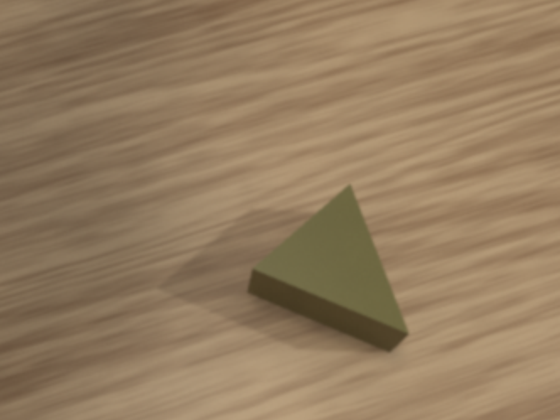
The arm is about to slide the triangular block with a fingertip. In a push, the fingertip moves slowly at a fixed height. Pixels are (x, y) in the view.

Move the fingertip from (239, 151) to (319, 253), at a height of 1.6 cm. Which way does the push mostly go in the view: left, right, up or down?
down

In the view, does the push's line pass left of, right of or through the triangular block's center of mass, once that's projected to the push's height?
Through it

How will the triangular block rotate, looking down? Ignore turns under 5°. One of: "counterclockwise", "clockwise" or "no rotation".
no rotation
